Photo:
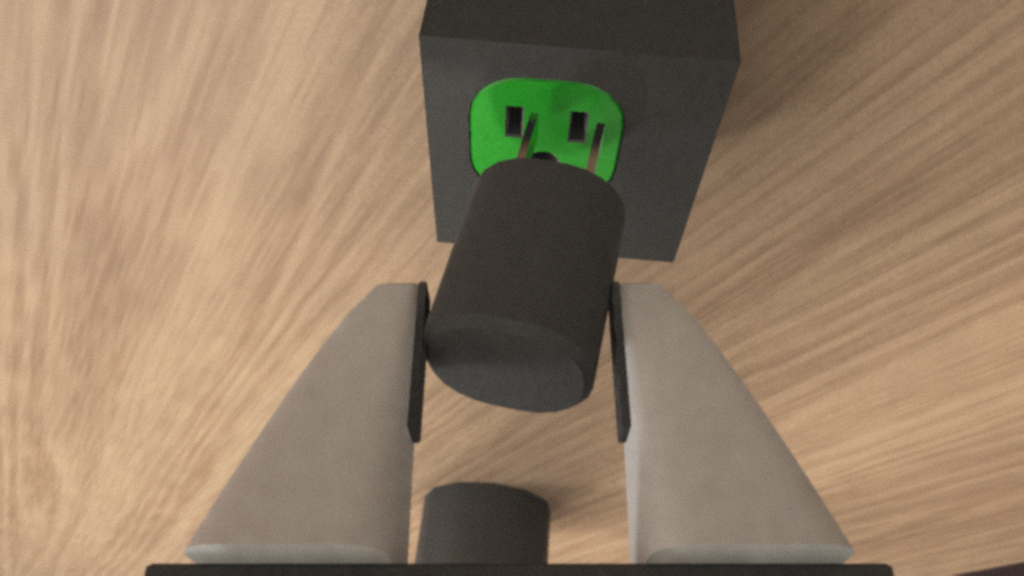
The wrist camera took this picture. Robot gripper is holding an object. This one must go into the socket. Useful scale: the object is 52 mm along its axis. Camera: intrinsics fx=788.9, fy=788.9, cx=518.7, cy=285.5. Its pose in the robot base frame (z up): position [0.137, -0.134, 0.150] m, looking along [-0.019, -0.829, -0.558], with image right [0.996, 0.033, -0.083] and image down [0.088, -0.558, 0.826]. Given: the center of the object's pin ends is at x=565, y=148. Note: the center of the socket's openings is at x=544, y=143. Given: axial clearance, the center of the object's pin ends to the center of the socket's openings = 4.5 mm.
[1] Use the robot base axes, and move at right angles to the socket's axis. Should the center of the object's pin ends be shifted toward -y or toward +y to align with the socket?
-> -y

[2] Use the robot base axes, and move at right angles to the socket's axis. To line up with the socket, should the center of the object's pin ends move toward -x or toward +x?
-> -x

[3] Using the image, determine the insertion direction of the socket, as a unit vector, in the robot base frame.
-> [0.00, 0.00, -1.00]

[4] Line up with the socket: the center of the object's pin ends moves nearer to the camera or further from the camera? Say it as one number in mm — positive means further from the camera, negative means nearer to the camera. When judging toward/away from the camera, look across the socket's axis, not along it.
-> 4

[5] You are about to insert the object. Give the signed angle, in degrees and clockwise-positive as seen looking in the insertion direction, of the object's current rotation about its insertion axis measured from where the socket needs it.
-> -1.9°

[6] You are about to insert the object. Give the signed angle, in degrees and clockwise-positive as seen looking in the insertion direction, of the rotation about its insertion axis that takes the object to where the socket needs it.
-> +1.9°

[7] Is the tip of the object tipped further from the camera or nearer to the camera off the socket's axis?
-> Further

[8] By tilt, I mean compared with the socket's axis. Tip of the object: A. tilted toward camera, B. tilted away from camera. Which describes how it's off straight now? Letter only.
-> B

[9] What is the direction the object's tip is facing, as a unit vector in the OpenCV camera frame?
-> [0.22, -0.79, 0.57]

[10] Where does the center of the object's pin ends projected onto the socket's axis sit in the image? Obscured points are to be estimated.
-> x=543, y=159

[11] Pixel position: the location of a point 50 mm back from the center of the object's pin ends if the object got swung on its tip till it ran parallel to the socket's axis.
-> x=550, y=374

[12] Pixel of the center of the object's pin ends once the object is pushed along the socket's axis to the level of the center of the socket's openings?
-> x=566, y=132
